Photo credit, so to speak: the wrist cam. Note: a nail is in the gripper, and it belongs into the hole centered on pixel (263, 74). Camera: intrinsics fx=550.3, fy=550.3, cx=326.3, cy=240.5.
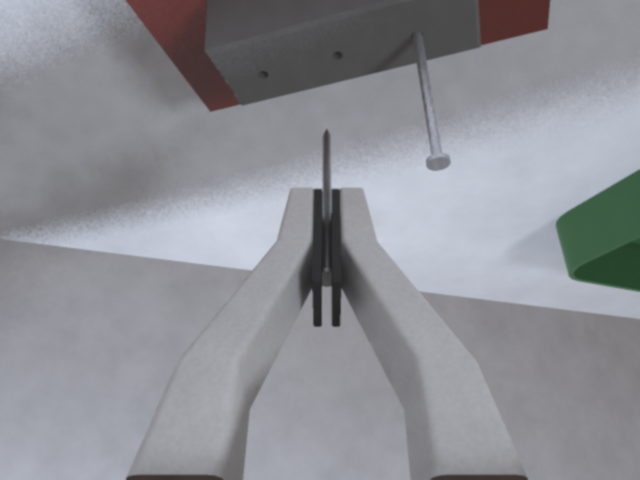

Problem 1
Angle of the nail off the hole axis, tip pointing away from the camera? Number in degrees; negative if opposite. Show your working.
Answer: If it were straight, the nail would be seen about 52° from end-on
It's seen about 35° from end-on
Its tail end leans 52 - 35 = 17° towards the camera, so its tip points away from the camera
Final answer: 17
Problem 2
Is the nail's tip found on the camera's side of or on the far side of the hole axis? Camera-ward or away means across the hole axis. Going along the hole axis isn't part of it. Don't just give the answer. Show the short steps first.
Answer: Tip at (326, 129), hole at (263, 74)
Gap along the axis ≈ 2.5 mm
Pushed straight in, it lands at (326, 121)
Its miss has a component of 47.9 px away from the camera
Scale that way ≈ 2.66 px/mm
Offset = 47.9 / 2.66 = 18.0 mm
Final answer: far side
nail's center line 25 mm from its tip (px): (326, 190)
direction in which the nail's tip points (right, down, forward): [0.00, -0.72, 0.69]
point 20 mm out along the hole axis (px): (263, 143)
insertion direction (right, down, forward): [-0.05, -0.90, 0.44]
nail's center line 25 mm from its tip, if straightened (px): (331, 211)
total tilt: 18 deg
